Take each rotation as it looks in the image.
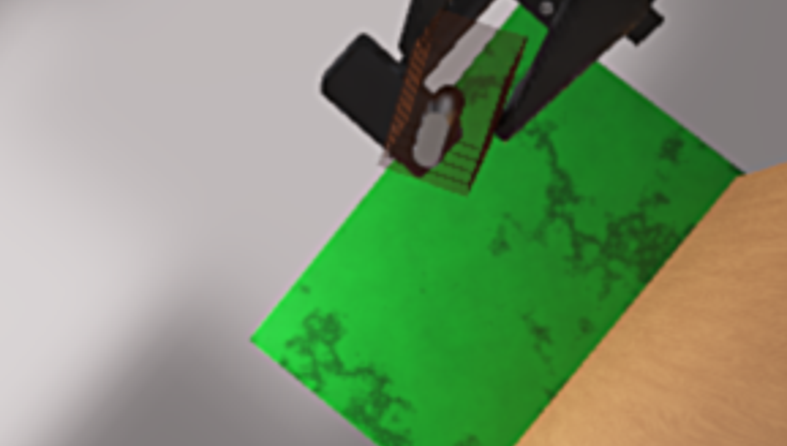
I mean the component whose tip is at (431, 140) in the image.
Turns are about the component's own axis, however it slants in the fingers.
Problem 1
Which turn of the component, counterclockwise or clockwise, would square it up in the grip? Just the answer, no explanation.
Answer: clockwise
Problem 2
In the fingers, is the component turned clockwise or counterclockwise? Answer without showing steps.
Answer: counterclockwise
